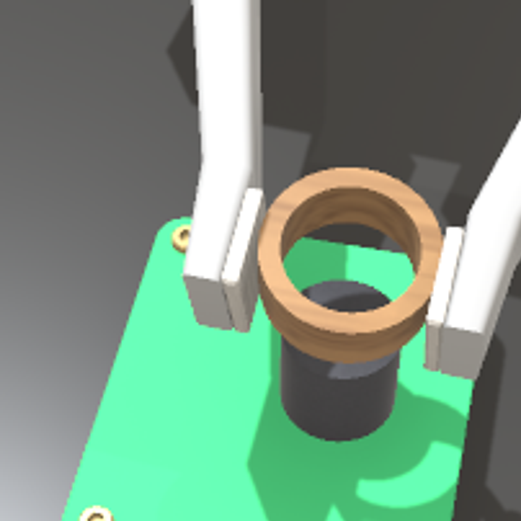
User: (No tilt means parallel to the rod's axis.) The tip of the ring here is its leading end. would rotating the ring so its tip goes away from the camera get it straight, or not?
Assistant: no
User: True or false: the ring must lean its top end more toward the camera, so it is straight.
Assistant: False
